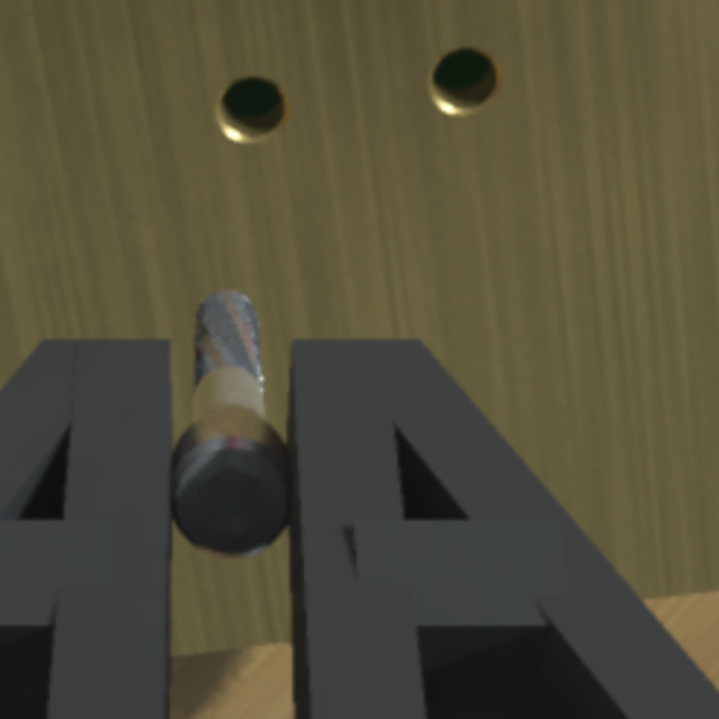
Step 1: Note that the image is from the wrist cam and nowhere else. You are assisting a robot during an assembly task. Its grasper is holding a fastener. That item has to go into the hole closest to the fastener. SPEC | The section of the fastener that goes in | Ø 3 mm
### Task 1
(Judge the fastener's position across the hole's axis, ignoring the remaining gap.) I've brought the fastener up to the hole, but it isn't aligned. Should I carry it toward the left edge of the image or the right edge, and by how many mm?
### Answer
The right edge, 1.8 mm

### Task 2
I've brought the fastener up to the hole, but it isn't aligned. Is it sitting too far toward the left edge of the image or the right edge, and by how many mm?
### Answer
The left edge, 1.8 mm

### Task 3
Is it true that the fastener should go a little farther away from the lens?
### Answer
Yes

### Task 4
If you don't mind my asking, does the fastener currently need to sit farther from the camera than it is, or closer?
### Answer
farther

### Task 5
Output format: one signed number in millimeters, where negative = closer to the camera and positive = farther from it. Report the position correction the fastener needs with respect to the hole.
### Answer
1.3

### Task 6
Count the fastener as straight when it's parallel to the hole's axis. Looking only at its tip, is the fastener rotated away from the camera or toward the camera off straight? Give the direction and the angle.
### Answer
Away from the camera, 13°

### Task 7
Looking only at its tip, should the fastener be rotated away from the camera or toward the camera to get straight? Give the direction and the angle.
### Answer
Toward the camera, 13°

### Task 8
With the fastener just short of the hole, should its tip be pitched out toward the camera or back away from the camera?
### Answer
Out toward the camera
